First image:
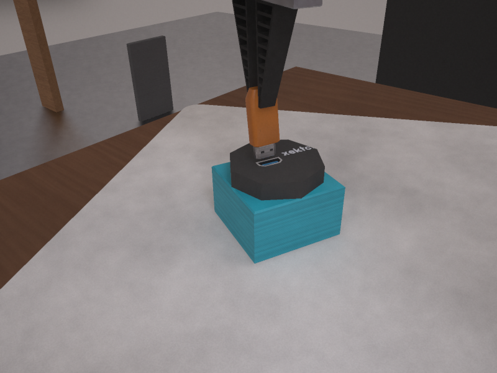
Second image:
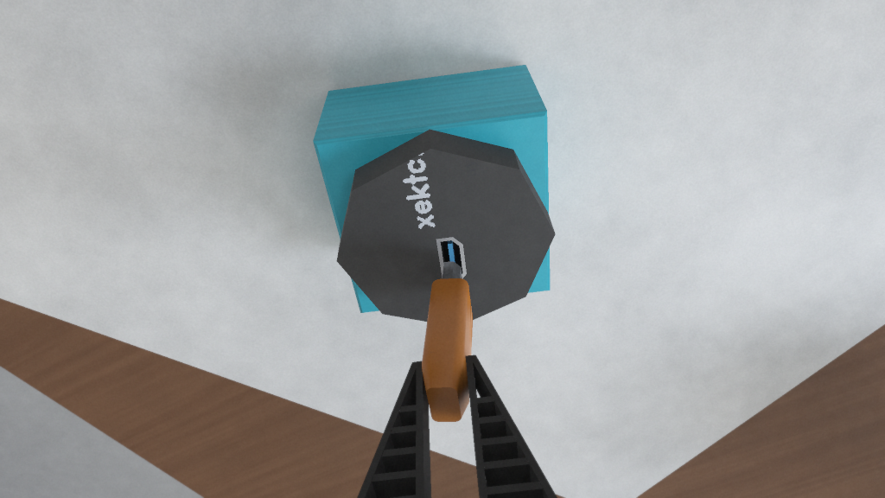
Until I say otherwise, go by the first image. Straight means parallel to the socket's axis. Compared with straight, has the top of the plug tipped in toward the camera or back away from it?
It has tipped 5.3 degrees back away from the camera.

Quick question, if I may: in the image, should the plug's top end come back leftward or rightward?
It should come back 4.6° rightward.

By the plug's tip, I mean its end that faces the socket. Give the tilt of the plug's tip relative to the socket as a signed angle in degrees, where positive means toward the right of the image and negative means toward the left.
+4.6°

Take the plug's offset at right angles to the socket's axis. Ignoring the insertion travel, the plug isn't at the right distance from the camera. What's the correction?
Move it farther from the camera.

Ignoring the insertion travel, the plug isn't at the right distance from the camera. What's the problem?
It's too close to the camera.

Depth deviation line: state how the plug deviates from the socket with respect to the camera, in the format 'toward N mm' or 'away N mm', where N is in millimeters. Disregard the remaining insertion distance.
toward 1.6 mm

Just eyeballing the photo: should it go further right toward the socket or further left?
It should go further right.

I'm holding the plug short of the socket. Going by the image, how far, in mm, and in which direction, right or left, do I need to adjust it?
2.7 mm, right

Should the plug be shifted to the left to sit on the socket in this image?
No
